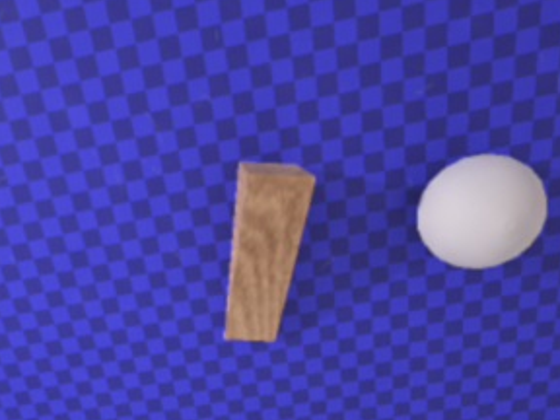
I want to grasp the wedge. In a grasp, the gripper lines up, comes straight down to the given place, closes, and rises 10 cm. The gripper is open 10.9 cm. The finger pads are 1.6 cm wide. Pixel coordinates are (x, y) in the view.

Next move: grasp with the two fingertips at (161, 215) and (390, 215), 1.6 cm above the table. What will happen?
It's held firmly, and lifts cleanly.
